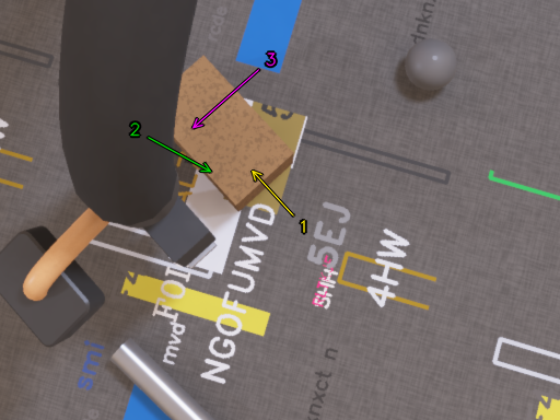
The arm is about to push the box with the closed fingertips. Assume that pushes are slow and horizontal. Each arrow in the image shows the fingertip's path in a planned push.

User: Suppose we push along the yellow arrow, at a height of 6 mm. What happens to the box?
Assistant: It slides along with almost no turn.
